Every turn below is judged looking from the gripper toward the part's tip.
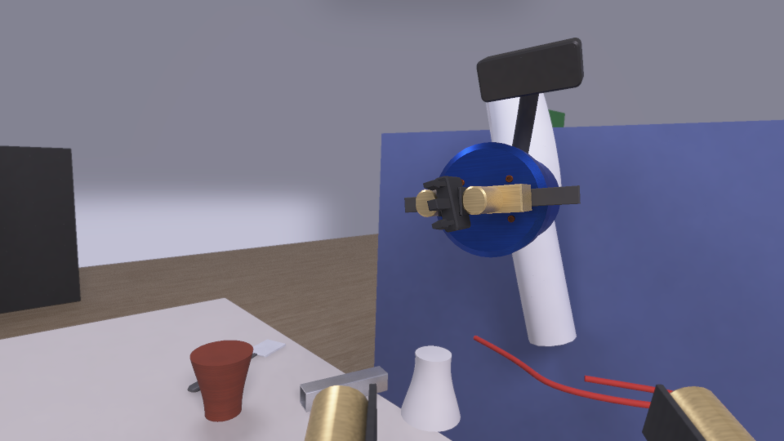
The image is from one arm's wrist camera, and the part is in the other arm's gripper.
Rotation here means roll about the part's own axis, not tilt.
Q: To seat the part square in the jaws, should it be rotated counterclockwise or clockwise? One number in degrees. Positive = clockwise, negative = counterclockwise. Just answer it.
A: -10
